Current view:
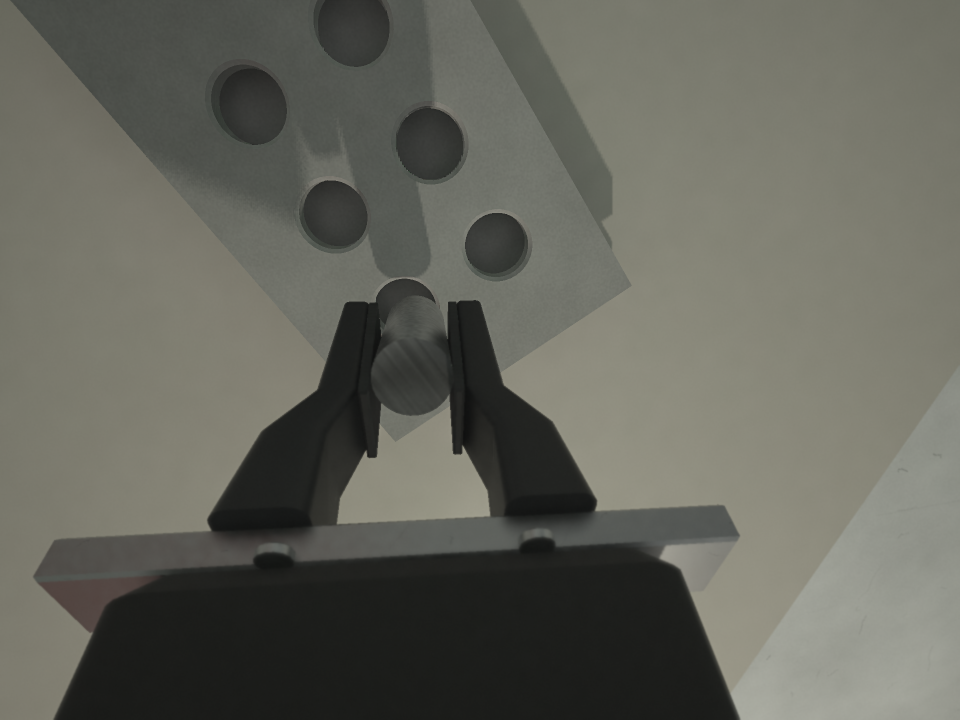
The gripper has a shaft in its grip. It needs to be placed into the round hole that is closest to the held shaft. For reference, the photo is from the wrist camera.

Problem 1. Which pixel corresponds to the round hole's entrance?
(405, 310)
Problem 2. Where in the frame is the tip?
(415, 323)
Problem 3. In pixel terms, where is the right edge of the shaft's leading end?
(443, 326)
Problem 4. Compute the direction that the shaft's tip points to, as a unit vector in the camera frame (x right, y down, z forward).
[-0.10, -0.29, 0.95]
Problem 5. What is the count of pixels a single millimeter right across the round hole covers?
3.6
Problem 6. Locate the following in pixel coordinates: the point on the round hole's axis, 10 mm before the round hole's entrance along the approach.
(403, 320)
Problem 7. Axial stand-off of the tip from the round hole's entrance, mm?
9.6 mm
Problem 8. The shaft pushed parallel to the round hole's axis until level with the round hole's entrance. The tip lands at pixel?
(416, 313)
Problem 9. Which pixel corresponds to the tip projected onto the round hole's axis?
(403, 319)
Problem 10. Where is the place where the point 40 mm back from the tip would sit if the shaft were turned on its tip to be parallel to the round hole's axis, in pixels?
(412, 383)
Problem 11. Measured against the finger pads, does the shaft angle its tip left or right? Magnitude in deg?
0 degrees
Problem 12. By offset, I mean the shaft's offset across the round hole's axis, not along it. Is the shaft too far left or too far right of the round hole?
right
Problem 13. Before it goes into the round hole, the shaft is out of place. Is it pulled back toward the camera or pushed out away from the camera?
Pushed out
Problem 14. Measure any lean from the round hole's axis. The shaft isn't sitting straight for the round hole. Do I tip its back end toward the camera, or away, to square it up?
Away
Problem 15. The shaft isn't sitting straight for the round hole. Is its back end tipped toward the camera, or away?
Toward
